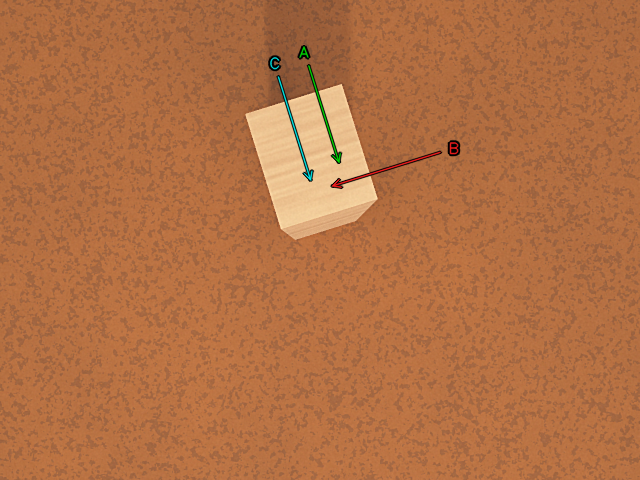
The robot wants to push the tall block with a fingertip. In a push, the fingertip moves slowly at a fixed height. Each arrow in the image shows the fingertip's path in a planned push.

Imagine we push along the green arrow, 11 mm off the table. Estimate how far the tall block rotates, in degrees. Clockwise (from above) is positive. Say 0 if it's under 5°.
27
